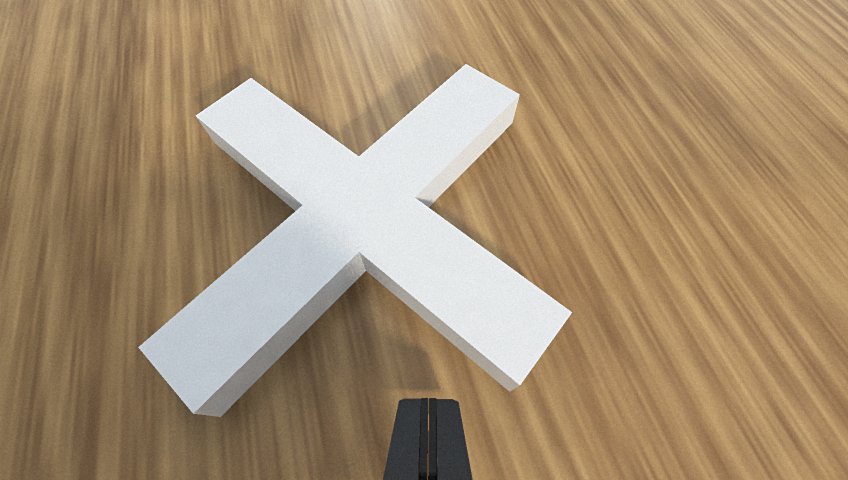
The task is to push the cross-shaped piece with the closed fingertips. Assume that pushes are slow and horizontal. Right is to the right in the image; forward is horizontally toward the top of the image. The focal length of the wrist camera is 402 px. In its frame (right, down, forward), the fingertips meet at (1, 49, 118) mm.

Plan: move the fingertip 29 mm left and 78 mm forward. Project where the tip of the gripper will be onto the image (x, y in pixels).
(351, 185)

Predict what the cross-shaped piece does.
It slides along with almost no turn.
